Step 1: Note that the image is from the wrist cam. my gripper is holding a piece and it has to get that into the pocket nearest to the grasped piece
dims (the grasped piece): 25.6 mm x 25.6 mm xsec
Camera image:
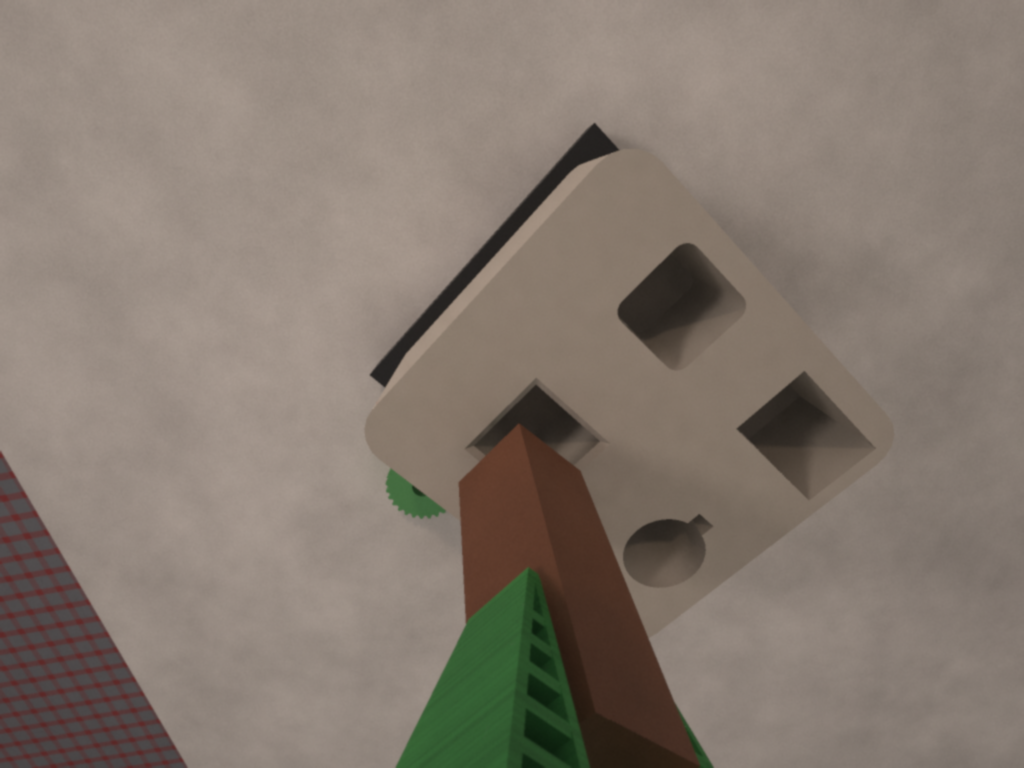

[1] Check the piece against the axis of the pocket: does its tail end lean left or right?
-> right

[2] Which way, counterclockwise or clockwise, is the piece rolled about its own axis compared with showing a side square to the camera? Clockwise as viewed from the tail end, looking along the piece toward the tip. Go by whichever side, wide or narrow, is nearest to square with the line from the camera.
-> counterclockwise

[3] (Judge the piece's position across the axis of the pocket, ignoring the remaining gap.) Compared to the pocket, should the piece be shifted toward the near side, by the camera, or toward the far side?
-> Toward the near side, 5 mm.

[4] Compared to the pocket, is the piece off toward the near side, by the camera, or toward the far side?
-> Toward the far side, 5 mm.

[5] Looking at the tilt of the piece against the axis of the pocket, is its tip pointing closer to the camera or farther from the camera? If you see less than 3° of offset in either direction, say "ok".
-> closer

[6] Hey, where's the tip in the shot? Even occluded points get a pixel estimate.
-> (520, 476)

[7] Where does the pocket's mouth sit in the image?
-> (537, 446)

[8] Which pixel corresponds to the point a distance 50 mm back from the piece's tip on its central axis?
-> (552, 618)

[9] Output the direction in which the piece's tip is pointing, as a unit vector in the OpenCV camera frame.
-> [-0.12, -0.44, 0.89]

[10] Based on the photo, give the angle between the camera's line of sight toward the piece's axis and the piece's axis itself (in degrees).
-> 37°

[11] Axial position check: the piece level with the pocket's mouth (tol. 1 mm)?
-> no

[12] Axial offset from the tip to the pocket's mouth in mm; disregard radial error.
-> 8 mm

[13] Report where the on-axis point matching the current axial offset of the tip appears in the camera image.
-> (539, 459)

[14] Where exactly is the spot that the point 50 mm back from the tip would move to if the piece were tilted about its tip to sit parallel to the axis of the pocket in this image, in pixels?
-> (527, 599)
